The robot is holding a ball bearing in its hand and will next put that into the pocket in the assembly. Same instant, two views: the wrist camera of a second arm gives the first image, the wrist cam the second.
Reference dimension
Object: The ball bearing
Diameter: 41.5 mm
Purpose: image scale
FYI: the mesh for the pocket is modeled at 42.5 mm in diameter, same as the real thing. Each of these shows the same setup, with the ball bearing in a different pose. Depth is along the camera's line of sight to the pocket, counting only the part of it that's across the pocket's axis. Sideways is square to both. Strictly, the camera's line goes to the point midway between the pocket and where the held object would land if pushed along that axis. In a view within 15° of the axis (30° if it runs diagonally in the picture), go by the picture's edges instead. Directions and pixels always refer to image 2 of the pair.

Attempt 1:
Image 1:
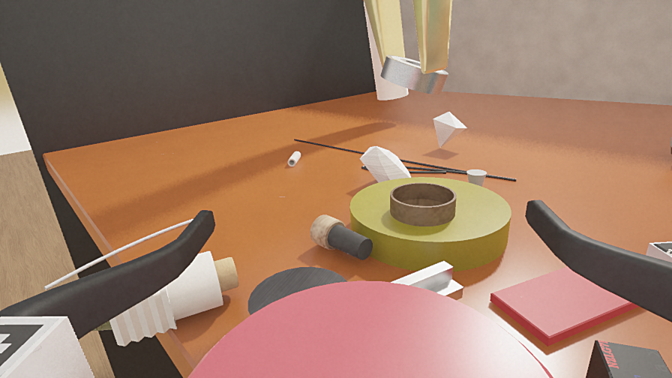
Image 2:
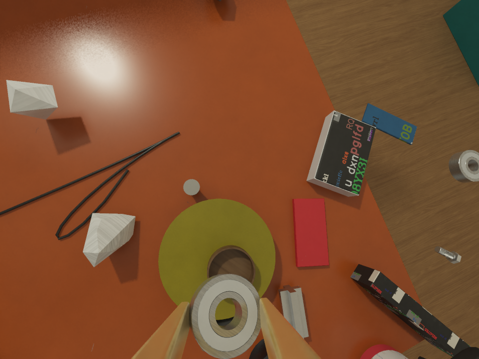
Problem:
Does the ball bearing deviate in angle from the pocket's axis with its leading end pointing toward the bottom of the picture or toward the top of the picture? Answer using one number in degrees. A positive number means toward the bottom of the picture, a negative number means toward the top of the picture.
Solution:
14
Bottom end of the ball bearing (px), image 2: (222,310)
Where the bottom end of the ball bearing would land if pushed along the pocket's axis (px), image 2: (218,276)
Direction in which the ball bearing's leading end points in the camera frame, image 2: [-0.32, 0.38, 0.87]

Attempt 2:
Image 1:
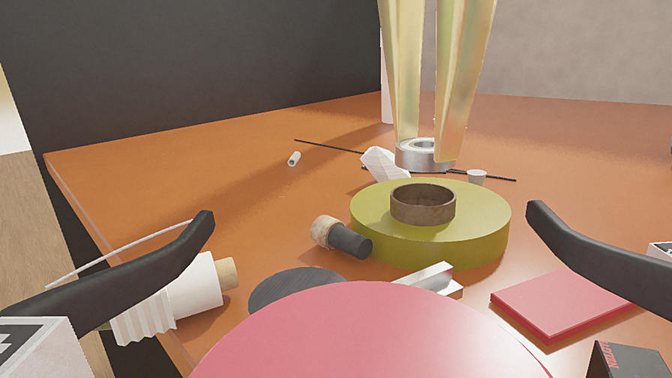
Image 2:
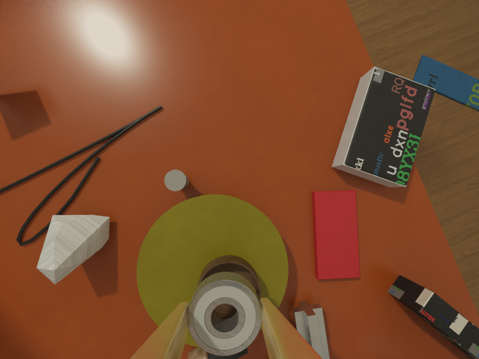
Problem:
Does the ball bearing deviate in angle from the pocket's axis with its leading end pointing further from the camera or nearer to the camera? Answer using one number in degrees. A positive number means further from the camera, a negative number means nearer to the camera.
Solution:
0
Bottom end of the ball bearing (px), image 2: (225,306)
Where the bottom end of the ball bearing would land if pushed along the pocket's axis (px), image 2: (225,290)
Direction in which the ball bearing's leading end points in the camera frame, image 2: [-0.05, 0.04, 1.00]

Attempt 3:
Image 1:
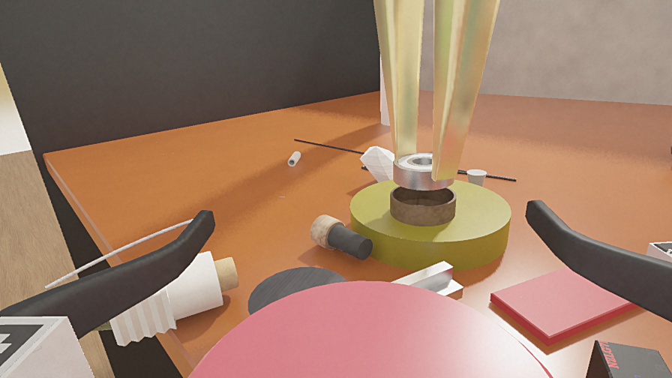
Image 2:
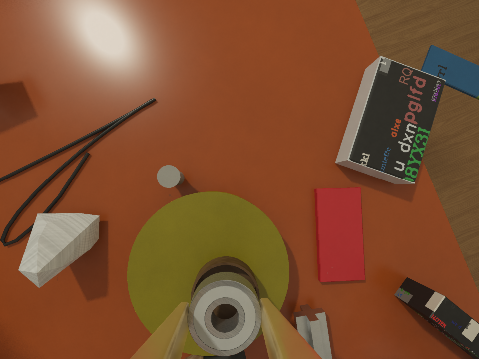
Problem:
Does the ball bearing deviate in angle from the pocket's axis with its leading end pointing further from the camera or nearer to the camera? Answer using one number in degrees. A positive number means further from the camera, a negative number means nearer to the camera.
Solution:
0
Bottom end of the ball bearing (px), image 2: (225,306)
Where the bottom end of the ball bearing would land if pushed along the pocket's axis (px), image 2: (225,297)
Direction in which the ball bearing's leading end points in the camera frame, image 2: [-0.05, 0.04, 1.00]

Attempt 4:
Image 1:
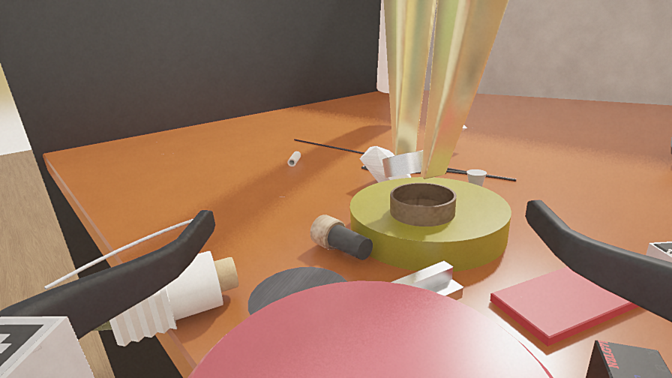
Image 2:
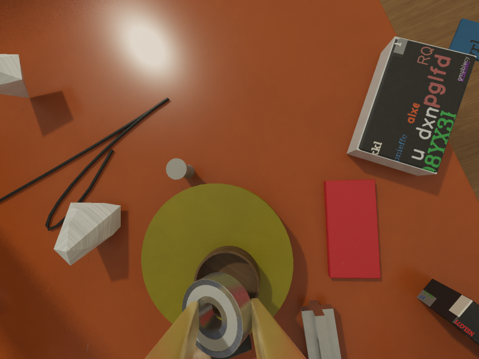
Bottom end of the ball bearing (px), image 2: (222,307)
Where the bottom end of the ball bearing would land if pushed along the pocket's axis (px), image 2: (227,294)
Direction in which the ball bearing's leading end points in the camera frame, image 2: [0.48, 0.05, 0.88]

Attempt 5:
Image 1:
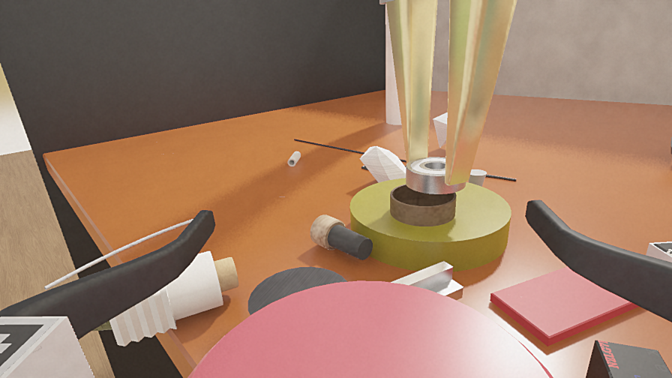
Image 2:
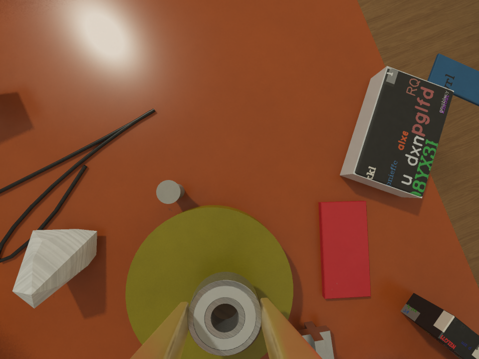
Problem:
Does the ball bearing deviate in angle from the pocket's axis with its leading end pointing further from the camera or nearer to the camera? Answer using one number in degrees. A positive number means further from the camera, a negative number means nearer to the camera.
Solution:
0
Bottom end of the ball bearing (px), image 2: (225,306)
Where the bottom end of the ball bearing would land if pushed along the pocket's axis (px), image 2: (225,301)
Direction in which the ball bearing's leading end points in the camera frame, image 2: [-0.05, 0.04, 1.00]

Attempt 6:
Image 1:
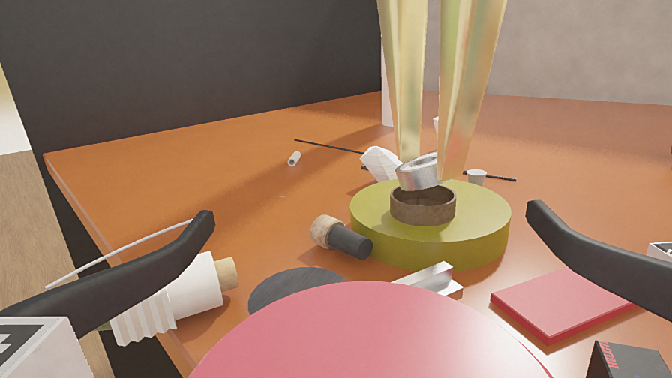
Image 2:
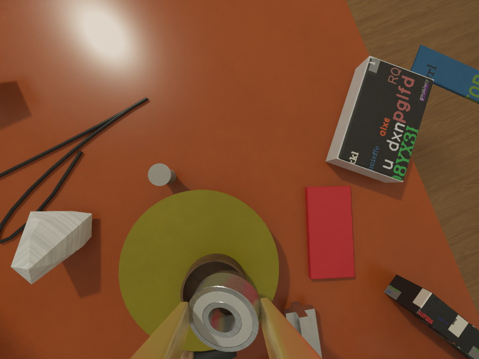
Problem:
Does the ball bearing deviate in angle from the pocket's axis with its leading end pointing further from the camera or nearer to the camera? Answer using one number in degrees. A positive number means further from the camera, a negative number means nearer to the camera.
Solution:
-14
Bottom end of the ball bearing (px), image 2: (227,303)
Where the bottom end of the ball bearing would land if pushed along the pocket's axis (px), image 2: (227,293)
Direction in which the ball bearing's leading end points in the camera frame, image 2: [0.20, -0.18, 0.96]
